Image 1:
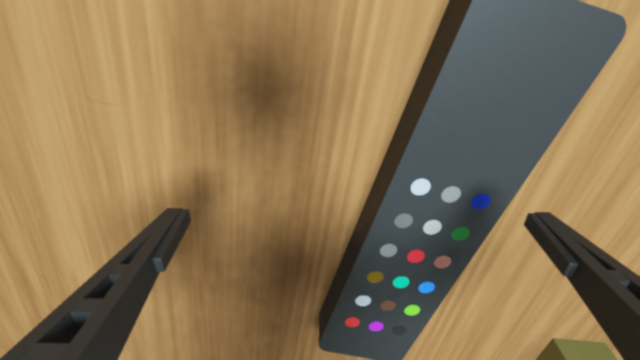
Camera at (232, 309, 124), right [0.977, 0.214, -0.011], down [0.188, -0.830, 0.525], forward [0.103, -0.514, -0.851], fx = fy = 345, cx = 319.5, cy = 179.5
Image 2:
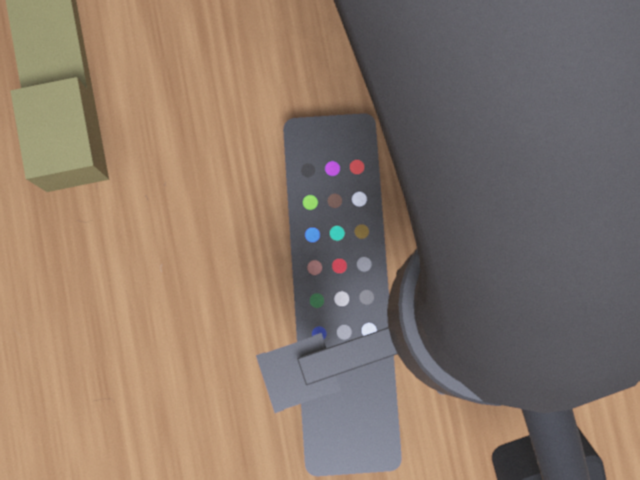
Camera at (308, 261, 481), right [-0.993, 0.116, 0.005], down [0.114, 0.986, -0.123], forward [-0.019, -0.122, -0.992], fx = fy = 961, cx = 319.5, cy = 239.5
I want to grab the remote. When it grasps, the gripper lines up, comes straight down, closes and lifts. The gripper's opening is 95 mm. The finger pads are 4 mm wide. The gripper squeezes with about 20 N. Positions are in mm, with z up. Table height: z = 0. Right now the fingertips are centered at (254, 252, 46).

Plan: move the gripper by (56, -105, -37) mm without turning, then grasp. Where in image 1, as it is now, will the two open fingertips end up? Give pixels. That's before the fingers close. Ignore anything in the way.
(311, 340) and (484, 342)

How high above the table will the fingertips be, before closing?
8 mm

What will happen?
A finger catches its edge, and pushes it aside.

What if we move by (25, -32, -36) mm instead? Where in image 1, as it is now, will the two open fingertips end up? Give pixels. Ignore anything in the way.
(275, 231) and (498, 233)

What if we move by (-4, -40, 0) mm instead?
(176, 302) and (454, 305)
